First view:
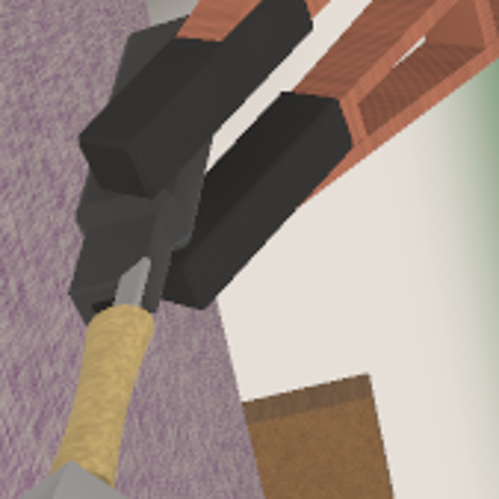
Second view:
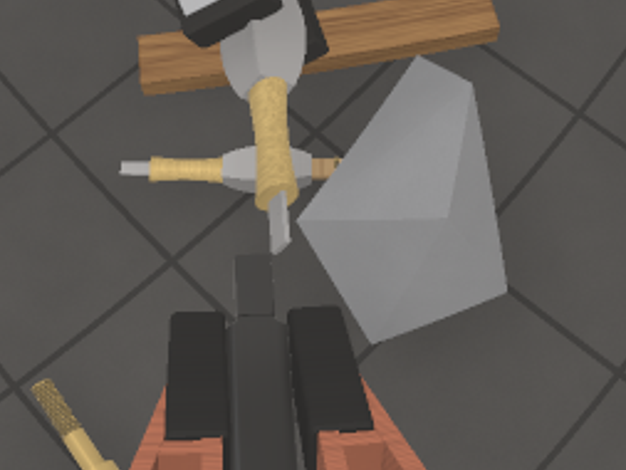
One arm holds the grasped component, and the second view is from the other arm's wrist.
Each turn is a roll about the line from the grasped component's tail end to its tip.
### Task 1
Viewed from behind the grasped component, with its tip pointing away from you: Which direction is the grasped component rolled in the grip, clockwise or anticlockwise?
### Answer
clockwise
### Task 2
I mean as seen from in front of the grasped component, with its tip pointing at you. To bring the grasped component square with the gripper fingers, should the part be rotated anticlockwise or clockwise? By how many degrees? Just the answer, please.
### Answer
32° clockwise
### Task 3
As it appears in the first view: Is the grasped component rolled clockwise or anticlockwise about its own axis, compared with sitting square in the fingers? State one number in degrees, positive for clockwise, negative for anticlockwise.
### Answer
32
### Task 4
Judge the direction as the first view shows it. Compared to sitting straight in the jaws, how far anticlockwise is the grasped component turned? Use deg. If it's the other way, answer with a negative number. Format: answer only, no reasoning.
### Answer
-32
